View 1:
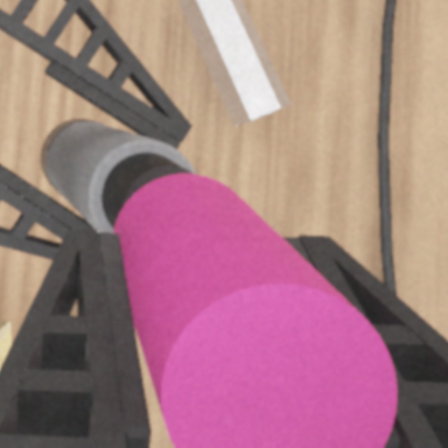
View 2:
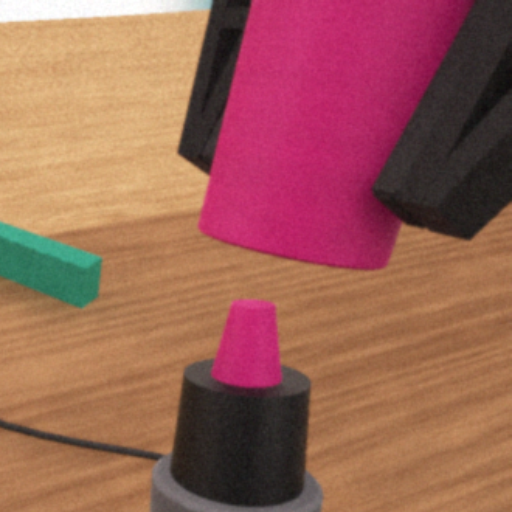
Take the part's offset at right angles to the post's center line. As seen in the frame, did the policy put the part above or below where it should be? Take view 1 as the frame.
Below
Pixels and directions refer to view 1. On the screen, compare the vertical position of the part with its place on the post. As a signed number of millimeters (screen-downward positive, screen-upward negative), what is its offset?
+1.6 mm
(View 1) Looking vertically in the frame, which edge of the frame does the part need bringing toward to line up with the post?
The top edge
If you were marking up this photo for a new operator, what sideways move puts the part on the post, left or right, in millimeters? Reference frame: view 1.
Right, 2.1 mm
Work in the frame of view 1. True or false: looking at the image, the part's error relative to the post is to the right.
False
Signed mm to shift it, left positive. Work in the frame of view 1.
-2.1 mm
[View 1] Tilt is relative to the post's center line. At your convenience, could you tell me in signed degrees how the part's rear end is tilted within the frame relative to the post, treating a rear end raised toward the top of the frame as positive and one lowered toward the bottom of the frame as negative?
-6.5°
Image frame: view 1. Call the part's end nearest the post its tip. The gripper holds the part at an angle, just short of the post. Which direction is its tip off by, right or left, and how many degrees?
Right, 6.6 degrees
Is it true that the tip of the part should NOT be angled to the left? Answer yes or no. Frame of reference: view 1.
no
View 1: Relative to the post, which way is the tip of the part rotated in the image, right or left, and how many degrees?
Right, 6.6 degrees
